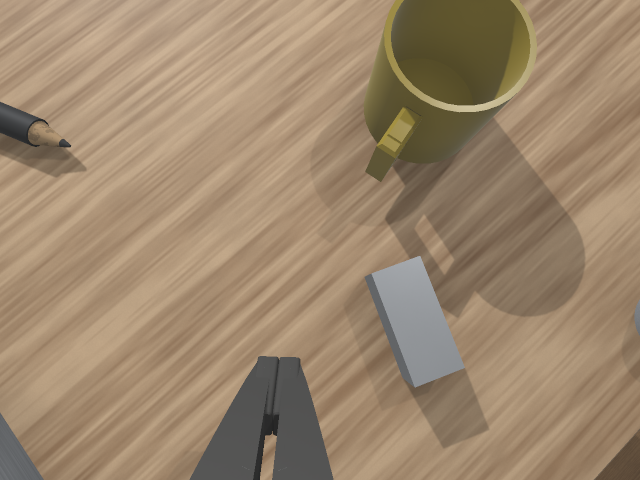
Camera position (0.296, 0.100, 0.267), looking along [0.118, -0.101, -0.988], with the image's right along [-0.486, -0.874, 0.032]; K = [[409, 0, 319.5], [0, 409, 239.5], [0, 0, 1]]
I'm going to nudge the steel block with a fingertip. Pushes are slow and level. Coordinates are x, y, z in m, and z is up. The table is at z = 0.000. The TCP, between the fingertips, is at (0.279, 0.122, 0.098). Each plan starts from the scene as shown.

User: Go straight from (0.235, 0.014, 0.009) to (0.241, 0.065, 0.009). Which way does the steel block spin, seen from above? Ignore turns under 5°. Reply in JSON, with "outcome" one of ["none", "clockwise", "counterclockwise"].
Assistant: {"outcome": "clockwise"}

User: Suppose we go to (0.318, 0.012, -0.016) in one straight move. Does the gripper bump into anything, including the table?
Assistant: Yes.

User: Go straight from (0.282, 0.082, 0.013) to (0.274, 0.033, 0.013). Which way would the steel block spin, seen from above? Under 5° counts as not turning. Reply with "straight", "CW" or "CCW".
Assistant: CW

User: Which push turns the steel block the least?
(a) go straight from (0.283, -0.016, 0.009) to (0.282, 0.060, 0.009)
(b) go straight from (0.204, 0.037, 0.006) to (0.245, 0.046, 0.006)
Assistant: (b)

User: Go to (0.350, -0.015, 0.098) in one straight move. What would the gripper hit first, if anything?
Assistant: Nothing

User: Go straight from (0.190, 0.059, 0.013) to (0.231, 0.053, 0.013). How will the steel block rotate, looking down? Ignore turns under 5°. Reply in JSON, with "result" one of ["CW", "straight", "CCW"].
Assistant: {"result": "straight"}
